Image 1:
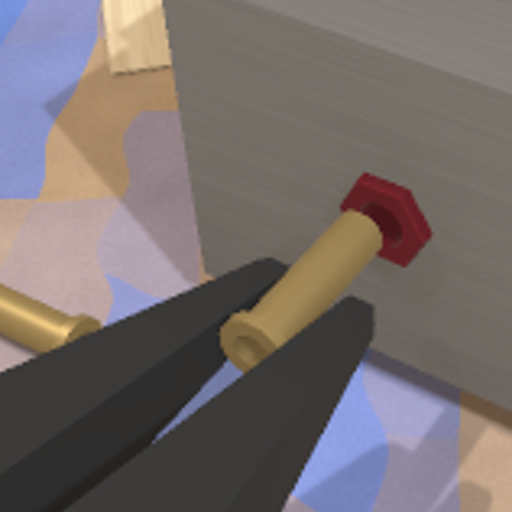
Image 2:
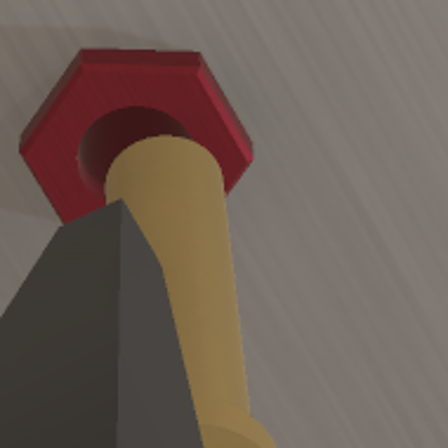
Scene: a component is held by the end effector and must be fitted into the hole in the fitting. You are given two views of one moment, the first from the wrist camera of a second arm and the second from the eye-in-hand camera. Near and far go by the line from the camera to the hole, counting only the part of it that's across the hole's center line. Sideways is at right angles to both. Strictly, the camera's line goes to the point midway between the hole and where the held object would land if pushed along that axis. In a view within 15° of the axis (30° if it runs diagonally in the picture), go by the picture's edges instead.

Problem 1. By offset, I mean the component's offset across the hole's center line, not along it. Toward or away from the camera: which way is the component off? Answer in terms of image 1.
Toward the camera

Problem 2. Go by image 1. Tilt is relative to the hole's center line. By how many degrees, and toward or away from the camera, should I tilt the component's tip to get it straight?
2 degrees, toward the camera.

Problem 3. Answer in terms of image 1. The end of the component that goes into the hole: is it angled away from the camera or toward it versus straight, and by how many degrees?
Away from the camera, 2°

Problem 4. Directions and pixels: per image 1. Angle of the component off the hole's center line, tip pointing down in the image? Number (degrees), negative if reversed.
-3

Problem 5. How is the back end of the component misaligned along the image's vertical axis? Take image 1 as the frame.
Tilted down

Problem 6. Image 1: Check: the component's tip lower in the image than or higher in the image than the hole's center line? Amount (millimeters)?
1.4 mm higher
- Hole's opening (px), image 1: [380, 225]
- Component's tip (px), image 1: [360, 232]
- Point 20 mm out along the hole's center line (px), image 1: [301, 301]
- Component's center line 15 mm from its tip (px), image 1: [305, 292]
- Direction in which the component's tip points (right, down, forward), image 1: [0.46, -0.54, 0.71]
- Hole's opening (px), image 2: [136, 158]
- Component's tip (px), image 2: [164, 185]
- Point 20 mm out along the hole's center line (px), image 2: [136, 339]
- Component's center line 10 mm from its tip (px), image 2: [171, 283]
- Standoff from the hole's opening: 5.1 mm
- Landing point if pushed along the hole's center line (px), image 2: [163, 144]
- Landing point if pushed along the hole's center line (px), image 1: [379, 214]

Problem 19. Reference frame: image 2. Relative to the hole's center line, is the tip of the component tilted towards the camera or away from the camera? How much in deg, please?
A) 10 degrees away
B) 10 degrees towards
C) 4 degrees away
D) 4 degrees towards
D
